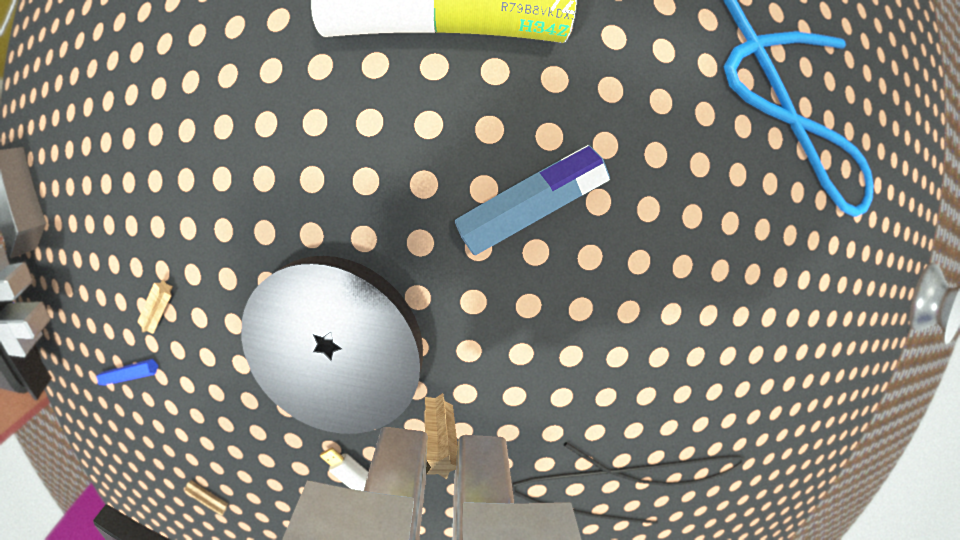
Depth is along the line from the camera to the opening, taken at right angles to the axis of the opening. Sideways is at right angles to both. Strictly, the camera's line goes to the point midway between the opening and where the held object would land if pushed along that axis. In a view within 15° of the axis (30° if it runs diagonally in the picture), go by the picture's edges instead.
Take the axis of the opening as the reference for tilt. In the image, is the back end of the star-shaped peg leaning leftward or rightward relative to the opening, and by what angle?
Rightward, 6°
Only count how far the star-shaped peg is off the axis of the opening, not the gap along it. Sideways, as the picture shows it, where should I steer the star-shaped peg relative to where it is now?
Further left
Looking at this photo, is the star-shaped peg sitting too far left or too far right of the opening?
It's sitting too far right.
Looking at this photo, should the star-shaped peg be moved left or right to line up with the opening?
It should be moved left.
